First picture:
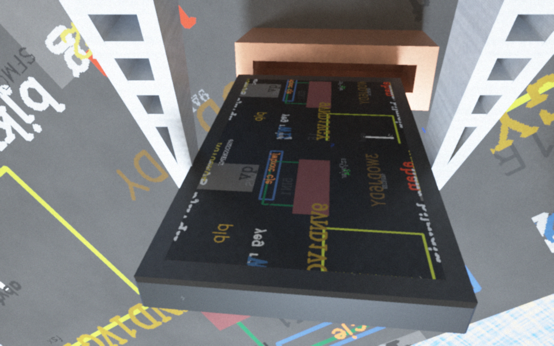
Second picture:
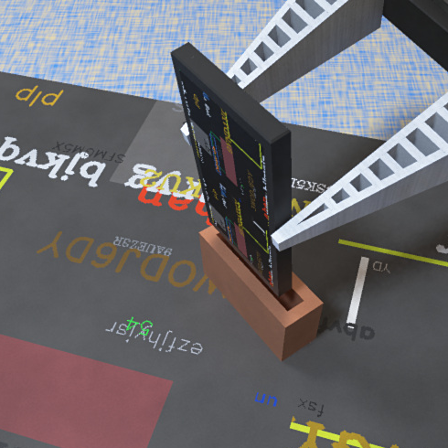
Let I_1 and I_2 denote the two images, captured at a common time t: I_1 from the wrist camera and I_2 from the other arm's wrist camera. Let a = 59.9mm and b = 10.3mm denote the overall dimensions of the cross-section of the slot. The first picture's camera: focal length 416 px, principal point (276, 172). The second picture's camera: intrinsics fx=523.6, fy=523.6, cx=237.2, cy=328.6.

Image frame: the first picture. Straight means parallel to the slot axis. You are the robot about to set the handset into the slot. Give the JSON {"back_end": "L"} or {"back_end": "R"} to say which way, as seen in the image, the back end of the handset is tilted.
{"back_end": "R"}
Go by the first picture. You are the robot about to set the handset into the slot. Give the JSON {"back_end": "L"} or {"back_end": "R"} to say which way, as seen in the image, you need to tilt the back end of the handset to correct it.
{"back_end": "L"}
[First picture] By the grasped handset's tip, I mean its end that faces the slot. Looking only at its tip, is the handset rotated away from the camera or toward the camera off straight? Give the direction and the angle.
Toward the camera, 6°
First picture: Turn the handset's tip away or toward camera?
away
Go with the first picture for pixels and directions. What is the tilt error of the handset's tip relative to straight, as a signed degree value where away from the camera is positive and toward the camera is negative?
-6°
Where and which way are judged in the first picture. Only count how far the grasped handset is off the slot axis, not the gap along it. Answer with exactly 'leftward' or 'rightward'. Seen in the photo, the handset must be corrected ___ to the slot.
rightward
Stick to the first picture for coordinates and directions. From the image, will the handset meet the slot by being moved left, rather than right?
No
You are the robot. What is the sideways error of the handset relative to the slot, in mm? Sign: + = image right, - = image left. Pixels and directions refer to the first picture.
-4.8 mm
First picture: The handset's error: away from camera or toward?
Away from the camera.
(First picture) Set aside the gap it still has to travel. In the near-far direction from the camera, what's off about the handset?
It's too far from the camera.
